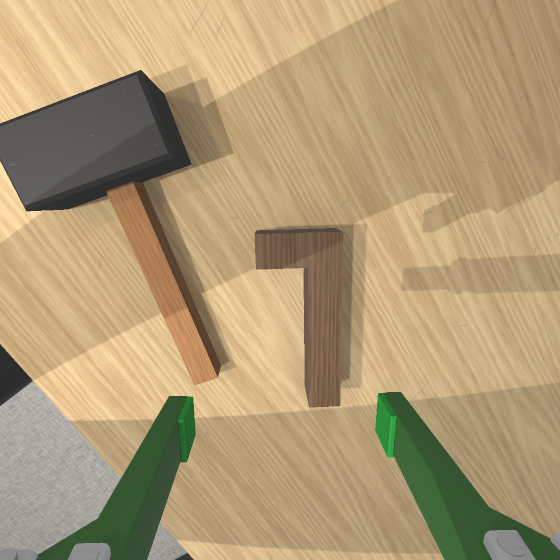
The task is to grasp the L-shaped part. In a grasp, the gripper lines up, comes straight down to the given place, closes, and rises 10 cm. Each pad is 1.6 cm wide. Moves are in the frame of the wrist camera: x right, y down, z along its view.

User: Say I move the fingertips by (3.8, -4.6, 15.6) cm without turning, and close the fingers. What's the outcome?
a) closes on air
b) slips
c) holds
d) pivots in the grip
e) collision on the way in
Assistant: c

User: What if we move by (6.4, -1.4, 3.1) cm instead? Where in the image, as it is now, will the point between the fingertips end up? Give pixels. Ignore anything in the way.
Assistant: (425, 356)

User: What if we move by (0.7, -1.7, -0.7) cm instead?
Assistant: (305, 372)

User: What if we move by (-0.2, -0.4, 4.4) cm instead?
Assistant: (279, 370)

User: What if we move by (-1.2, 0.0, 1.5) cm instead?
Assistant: (257, 398)

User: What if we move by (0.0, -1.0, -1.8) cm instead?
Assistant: (287, 404)

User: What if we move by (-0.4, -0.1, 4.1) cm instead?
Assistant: (277, 377)

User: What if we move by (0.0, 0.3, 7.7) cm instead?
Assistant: (283, 366)

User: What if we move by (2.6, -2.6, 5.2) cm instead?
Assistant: (335, 322)
